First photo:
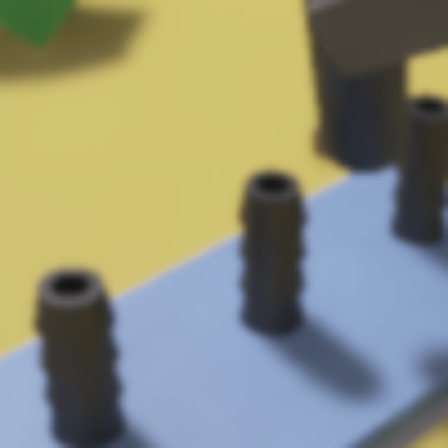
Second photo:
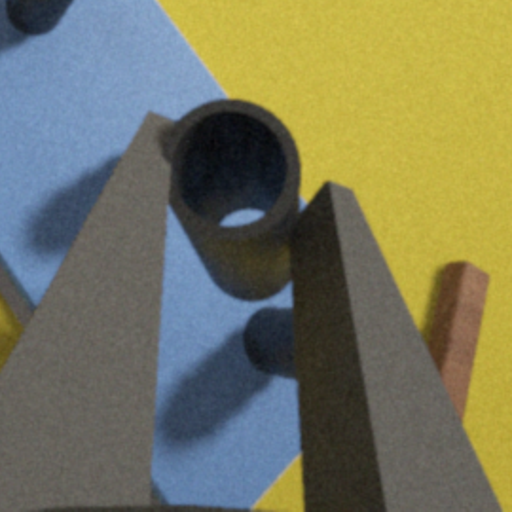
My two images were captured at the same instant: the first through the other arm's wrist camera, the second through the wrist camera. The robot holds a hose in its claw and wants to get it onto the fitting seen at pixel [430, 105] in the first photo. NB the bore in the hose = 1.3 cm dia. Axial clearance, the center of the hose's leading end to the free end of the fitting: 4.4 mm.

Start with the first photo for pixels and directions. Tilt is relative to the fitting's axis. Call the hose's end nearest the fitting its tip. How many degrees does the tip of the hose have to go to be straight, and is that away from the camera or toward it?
26°, toward the camera

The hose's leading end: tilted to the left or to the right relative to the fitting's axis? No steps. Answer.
right

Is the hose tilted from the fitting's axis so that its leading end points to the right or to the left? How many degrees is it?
3° right

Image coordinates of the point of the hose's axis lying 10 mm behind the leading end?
(362, 105)

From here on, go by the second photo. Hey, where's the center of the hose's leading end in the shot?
(250, 250)

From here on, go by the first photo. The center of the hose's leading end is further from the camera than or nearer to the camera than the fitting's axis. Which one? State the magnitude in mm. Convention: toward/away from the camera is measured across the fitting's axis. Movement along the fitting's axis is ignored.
21.2 mm nearer

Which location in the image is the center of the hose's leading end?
(364, 137)

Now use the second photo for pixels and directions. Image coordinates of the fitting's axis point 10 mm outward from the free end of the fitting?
(374, 356)

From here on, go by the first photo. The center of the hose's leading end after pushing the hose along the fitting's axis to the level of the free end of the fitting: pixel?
(363, 158)

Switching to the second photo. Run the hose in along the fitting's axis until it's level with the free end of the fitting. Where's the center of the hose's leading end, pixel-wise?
(240, 250)

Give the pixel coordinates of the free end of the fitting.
(343, 351)

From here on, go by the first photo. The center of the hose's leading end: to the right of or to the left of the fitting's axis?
left

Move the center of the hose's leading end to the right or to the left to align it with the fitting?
right

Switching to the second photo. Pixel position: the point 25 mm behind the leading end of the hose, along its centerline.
(242, 217)
